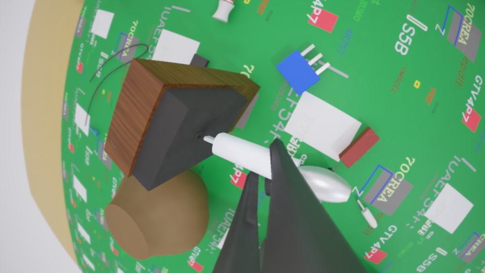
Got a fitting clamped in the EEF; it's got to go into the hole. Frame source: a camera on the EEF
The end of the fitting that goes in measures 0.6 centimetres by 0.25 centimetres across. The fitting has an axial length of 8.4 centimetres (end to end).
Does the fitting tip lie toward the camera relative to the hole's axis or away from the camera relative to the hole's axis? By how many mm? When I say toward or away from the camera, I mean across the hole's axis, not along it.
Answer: Away, 2.7 mm
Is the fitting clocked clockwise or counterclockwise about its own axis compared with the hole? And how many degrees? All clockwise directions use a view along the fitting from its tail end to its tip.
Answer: Hard to tell from this view: probably between 20° clockwise and 26° counterclockwise. A closer look or another angle would help.
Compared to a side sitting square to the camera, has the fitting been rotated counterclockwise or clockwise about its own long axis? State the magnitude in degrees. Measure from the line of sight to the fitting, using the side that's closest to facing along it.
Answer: Hard to tell from this view: probably between 1° counterclockwise and 47° counterclockwise. A closer look or another angle would help.
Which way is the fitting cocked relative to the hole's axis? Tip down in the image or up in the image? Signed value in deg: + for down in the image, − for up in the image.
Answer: 15
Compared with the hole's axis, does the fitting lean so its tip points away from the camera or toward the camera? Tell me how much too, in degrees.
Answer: Away, 15°
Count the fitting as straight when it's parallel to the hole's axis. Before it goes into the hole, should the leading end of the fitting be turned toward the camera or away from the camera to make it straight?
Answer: toward
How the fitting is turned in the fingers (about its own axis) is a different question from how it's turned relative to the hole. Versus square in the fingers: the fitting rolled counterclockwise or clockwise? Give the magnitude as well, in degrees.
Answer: Unclear from this view: somewhere between 23° clockwise and 23° counterclockwise. I'd look again from closer, or from another side.
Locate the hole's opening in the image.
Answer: (200, 136)
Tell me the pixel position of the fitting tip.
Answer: (206, 137)
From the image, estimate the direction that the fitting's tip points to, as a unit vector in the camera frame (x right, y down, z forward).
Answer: [-0.87, -0.32, 0.38]
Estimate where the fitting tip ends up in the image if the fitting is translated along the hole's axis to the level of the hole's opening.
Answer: (203, 135)
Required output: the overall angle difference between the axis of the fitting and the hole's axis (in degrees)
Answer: 21°
